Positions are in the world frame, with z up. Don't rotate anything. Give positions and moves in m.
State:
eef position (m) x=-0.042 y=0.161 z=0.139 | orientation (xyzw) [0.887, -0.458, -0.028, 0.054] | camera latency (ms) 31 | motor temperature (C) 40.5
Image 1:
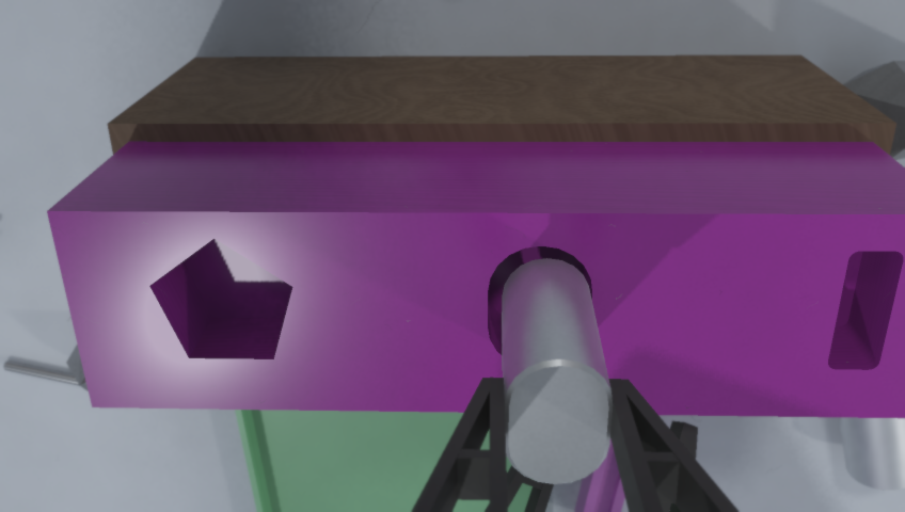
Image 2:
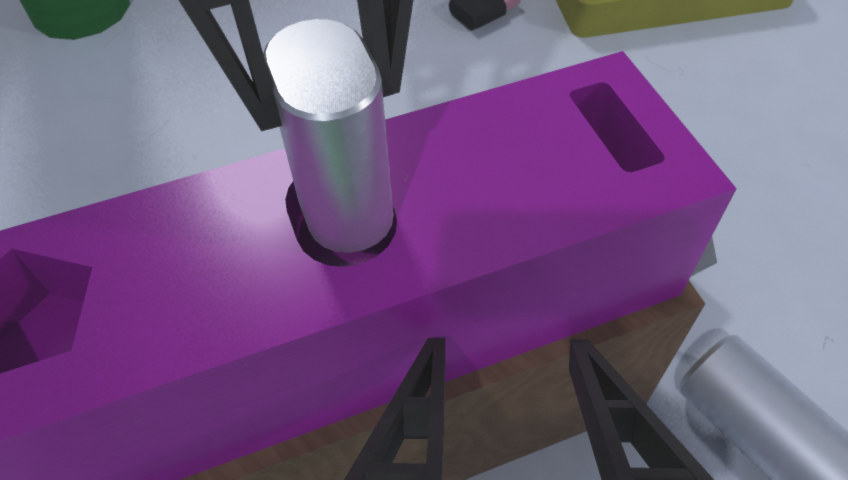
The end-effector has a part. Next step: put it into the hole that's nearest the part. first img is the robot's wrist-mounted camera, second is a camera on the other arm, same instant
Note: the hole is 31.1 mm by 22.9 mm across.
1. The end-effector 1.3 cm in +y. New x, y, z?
x=-0.042 y=0.174 z=0.139

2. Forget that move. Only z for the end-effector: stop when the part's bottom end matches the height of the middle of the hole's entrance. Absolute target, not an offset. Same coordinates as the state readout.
x=-0.042 y=0.161 z=0.138
